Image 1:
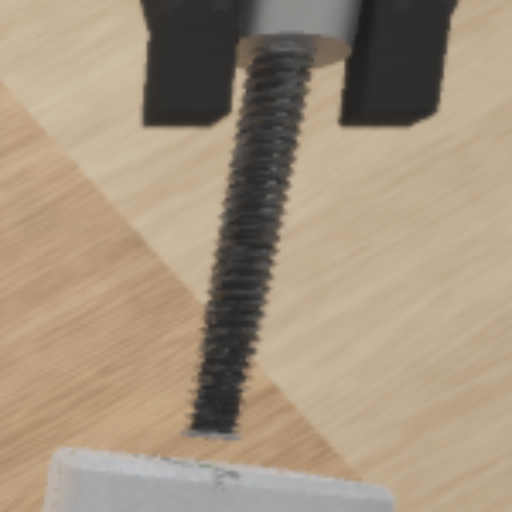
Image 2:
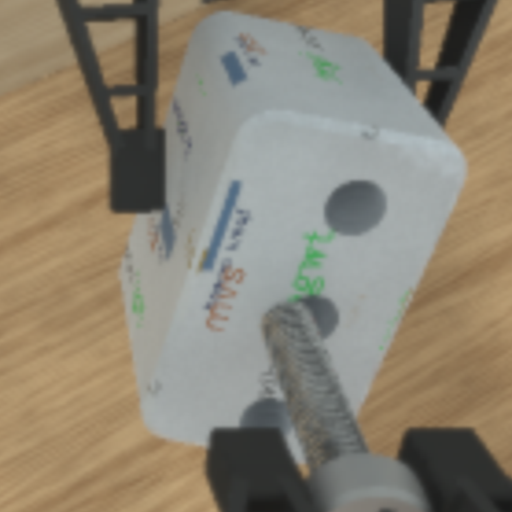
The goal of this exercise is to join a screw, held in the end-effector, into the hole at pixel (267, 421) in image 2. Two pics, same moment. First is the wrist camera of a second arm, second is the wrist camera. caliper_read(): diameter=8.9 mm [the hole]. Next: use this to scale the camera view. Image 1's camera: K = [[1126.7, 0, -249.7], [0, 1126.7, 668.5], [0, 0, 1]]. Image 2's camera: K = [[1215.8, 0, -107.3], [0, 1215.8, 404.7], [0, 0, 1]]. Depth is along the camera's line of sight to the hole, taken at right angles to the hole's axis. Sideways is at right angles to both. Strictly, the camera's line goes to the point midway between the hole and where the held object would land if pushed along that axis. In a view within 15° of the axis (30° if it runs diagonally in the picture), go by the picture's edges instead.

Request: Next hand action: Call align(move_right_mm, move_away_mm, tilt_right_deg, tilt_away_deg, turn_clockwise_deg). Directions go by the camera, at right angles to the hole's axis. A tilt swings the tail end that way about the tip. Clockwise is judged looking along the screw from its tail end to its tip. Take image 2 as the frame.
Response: align(-7.5, 19.0, 0, 0, 0)
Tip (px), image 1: (211, 438)
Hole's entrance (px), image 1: (150, 456)
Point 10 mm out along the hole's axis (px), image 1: (162, 387)
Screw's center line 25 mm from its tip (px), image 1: (248, 236)
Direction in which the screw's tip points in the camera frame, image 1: [-0.09, 0.97, 0.23]
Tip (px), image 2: (285, 321)
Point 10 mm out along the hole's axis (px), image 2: (278, 456)
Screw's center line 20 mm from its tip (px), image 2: (312, 391)
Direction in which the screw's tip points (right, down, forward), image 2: [0.09, -0.54, 0.84]
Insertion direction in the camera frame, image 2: [0.09, -0.54, 0.84]
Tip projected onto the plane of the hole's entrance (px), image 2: (281, 311)
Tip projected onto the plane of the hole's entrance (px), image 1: (206, 464)
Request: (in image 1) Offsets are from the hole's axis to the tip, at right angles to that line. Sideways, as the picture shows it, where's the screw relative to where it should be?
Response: Too far right
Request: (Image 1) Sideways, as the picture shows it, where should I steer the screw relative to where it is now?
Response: Further left
